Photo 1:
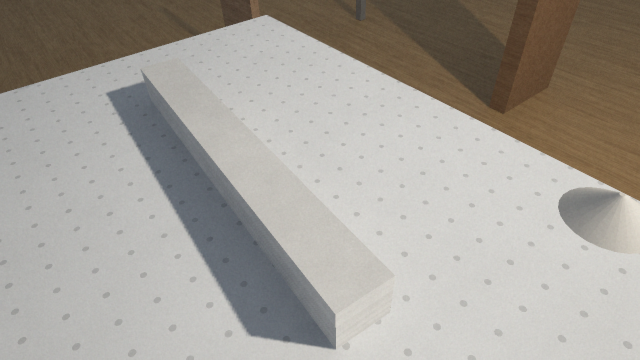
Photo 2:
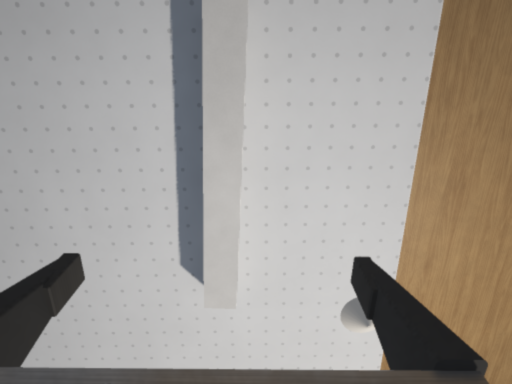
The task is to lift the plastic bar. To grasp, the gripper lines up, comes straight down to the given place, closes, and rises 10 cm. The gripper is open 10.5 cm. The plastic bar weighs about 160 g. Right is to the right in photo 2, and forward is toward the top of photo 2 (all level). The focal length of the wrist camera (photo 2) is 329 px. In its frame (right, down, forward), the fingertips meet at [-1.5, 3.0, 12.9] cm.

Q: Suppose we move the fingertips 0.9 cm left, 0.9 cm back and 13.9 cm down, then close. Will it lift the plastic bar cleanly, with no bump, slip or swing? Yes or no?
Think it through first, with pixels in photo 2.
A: Open fingertips: [158, 175] and [291, 177]
Their height above the table: 1.3 cm
Way in: clear.
The fingers overlap it by 1.3 cm from their tips.
Width at the pads: 2.8 cm
Once gripped, the pads press on it head-on.
Weight: about 160 g
Center of mass: [223, 174], 0.1 cm horizontally from the middle of where it's gripped
The pads can hold that.
Answer: Yes

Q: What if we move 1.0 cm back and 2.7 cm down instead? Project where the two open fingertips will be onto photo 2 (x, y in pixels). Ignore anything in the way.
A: [115, 251] and [333, 254]

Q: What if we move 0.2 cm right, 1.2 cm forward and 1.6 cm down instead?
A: [100, 220] and [349, 224]
